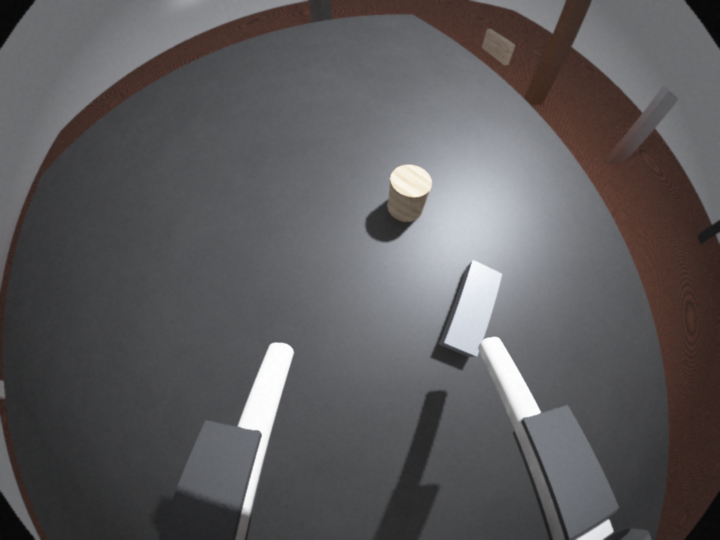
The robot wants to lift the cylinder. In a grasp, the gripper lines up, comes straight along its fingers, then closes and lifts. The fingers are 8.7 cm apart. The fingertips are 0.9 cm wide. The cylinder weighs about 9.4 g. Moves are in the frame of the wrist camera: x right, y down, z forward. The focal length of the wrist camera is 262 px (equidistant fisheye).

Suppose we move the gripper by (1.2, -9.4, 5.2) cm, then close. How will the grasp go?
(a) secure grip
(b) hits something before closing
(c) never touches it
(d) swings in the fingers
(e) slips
a

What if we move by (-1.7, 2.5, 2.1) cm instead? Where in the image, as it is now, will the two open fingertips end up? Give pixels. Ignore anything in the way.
(276, 378) and (430, 378)

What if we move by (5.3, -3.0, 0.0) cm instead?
(409, 286) and (560, 281)

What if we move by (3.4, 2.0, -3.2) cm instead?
(368, 426) and (564, 395)
